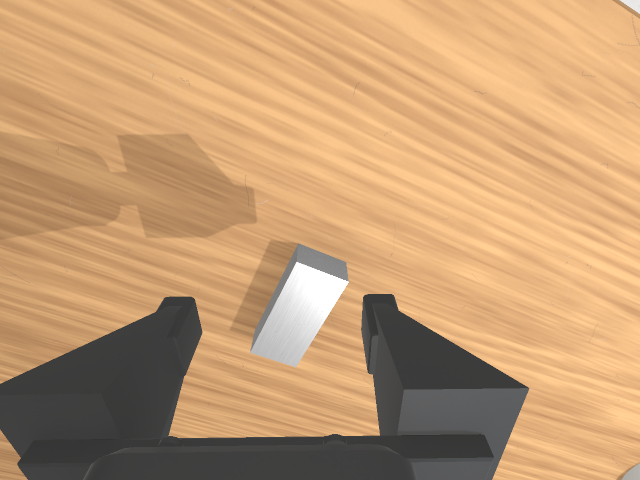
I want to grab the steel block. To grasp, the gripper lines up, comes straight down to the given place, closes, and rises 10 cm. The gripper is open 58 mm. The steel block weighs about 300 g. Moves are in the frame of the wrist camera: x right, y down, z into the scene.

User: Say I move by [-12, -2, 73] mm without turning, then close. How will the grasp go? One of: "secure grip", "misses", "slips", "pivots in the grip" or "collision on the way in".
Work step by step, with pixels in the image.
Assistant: Open fingertips: [221, 285] and [324, 283]
Their height above the table: 7 mm
Way in: a finger hits the steel block at [344, 287].
Answer: collision on the way in
